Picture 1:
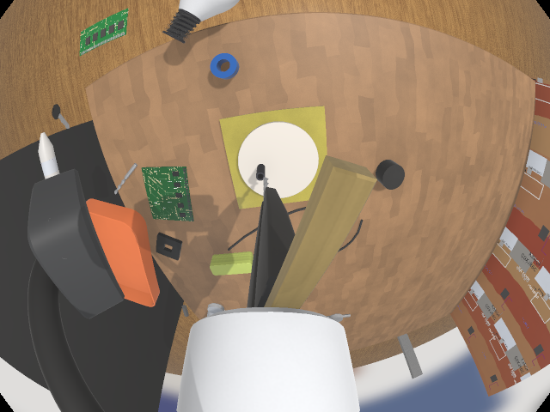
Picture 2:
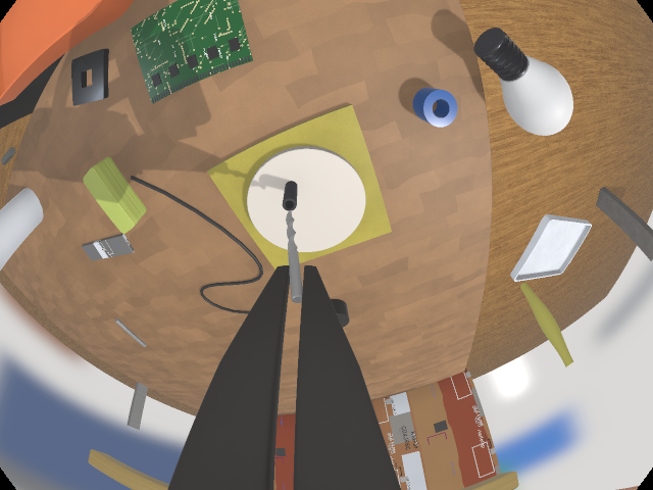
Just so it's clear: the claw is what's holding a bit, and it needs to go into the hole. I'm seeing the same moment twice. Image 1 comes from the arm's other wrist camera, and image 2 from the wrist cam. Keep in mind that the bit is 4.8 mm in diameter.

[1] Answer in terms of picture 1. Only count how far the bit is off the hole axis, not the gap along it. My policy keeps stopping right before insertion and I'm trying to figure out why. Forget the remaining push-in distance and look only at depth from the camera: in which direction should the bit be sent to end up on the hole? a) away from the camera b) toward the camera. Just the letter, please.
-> b

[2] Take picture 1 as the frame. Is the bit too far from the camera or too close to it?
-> Too far from the camera, by 1.1 mm.

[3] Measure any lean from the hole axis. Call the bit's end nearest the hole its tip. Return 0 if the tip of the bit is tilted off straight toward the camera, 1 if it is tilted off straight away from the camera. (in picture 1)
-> 1

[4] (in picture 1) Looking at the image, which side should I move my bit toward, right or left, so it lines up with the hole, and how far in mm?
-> Left, 4.9 mm

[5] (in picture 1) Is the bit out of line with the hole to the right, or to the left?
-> right

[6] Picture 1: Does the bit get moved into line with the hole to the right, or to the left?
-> left
